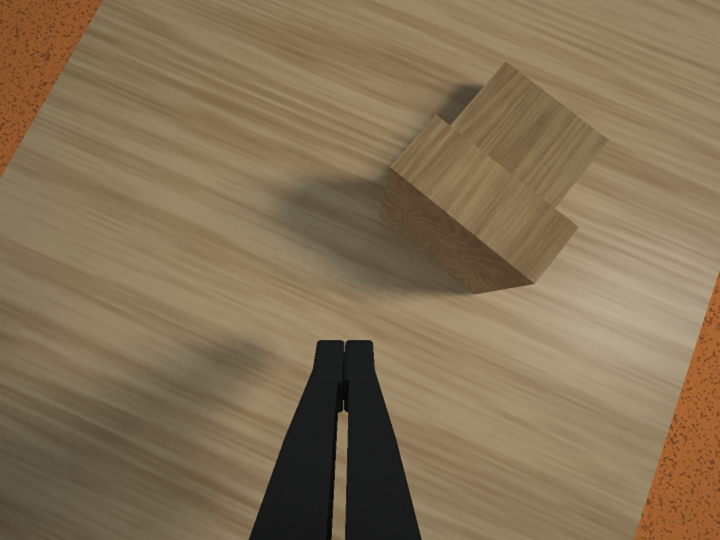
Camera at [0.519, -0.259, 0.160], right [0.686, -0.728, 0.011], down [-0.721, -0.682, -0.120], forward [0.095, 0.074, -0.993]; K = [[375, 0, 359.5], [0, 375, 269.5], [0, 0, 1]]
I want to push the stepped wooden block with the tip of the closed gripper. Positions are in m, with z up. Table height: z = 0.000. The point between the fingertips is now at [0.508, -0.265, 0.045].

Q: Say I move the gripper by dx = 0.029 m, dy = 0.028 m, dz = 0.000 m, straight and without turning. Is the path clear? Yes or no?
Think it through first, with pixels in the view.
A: Path of the gripper's tip: [345, 355] to [345, 225]
Height above the table: 0.045 m to 0.045 m
Nothing is in the way.
Answer: Yes

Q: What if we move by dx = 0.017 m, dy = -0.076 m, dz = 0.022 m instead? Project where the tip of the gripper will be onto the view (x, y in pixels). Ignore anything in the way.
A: [630, 538]

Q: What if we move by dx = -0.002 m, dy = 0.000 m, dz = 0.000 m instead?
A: [339, 361]
